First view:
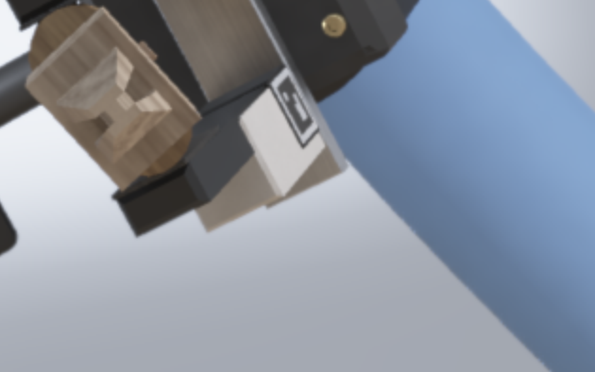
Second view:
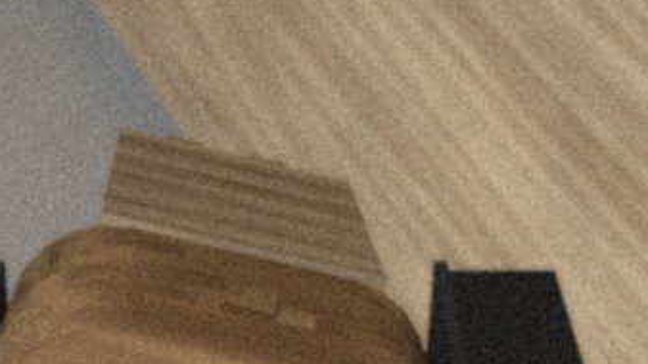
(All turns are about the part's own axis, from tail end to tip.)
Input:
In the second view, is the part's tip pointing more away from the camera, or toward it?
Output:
Away

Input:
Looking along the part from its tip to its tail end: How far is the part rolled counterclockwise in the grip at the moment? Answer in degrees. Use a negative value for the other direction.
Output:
14
